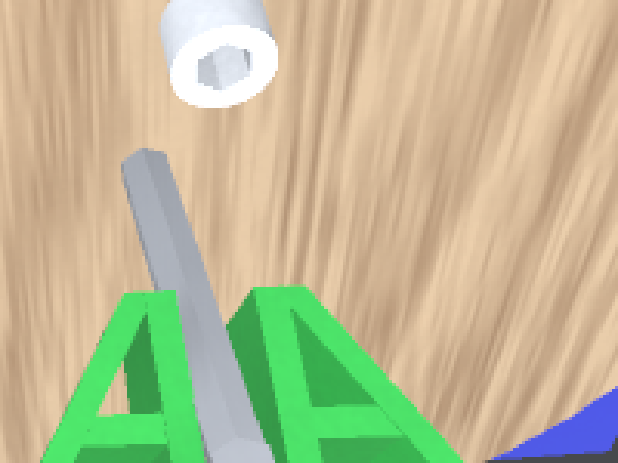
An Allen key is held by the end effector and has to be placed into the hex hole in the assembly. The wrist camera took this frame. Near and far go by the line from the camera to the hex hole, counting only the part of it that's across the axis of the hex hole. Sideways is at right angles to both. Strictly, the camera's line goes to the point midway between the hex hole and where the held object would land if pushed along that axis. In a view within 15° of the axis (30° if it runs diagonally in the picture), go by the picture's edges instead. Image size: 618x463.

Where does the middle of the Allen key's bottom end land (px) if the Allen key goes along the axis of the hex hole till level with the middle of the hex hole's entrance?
(141, 158)
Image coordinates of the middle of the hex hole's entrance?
(224, 67)
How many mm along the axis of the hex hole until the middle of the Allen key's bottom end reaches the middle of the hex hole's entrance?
1 mm
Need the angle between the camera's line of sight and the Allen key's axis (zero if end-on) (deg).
42.0
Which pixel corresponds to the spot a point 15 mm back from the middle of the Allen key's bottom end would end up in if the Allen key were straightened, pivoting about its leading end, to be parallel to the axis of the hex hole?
(172, 310)
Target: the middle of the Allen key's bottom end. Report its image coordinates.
(143, 165)
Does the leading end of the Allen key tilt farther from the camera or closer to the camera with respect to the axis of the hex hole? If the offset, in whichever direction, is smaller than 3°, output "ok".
ok
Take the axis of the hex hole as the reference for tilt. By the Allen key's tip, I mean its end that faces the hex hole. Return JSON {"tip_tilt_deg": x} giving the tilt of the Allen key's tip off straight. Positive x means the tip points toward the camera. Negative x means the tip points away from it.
{"tip_tilt_deg": -1.6}
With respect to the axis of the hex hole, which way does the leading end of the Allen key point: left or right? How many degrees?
4.0° left
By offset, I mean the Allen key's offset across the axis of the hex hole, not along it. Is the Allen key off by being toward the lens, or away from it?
Away from the lens, 7 mm.
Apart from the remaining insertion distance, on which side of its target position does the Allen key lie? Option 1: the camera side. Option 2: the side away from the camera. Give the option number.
2
